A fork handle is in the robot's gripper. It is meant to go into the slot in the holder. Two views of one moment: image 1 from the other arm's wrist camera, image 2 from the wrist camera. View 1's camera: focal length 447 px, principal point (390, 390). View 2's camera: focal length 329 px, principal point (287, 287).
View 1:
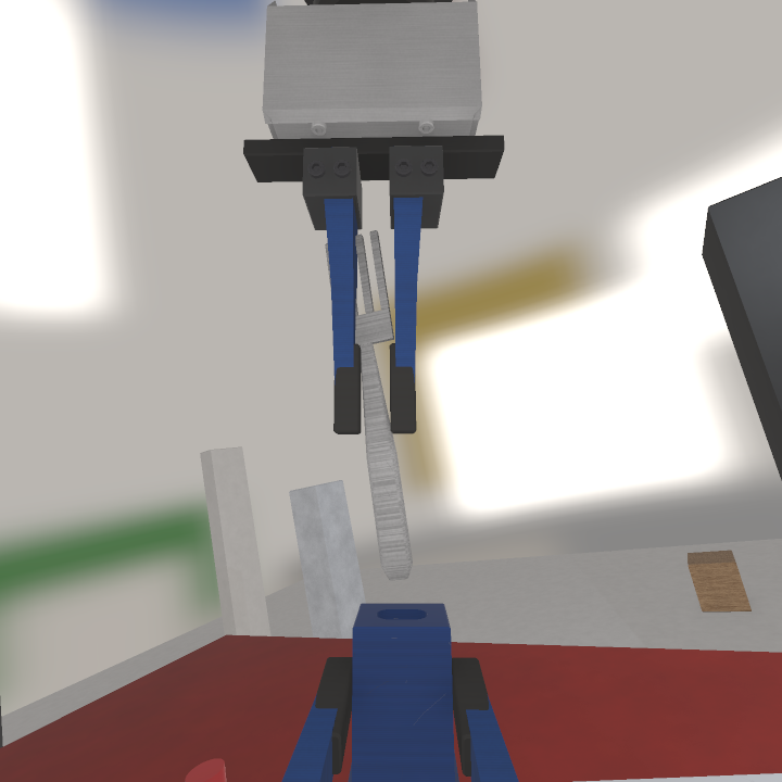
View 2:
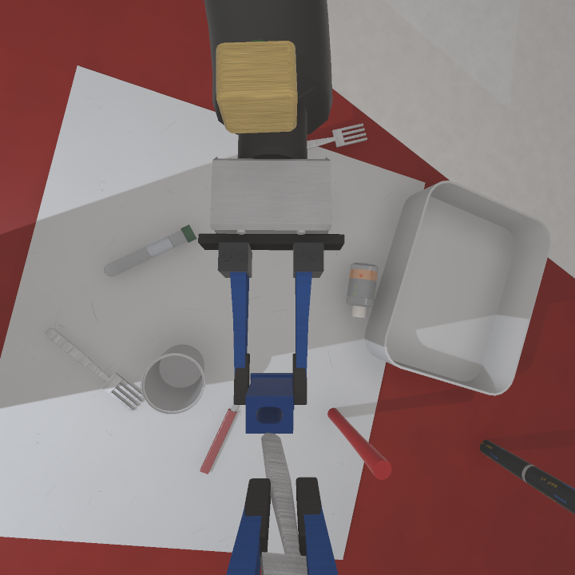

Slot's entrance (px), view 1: (401, 614)
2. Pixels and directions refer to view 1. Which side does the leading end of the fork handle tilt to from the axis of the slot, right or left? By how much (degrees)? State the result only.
7.7 degrees right
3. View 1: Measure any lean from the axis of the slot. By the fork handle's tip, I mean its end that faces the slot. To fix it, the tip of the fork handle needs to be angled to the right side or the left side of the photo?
It needs to be angled to the left side.
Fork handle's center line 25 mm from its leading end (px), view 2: (275, 464)
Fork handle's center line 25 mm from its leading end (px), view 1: (386, 492)
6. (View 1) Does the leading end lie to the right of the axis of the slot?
No
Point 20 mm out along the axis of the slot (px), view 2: (267, 432)
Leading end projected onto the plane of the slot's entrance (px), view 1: (399, 605)
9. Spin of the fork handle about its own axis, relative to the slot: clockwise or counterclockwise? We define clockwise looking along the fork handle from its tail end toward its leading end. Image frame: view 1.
Clockwise
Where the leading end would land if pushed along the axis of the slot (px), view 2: (270, 429)
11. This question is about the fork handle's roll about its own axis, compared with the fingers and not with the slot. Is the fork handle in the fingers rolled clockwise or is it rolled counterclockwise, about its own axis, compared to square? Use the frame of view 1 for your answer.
Clockwise
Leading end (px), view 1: (398, 578)
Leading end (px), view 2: (270, 435)
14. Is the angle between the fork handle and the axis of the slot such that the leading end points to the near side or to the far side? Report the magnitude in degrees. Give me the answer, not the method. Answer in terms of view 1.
2.1 degrees to the near side
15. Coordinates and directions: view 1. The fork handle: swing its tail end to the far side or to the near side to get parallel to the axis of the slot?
Near side
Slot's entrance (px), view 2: (269, 415)
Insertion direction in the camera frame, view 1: [0.01, 0.99, -0.15]
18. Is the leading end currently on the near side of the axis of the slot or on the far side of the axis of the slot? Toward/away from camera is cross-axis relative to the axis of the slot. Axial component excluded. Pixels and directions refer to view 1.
Far side
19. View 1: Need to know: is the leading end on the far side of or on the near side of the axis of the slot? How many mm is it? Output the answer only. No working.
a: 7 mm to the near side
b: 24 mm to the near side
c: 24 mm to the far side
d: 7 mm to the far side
d
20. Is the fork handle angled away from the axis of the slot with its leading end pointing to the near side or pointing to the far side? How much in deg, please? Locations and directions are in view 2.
1.0 degrees to the near side
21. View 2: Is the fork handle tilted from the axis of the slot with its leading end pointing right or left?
Left
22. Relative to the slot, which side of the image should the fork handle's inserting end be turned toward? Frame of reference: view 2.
Right
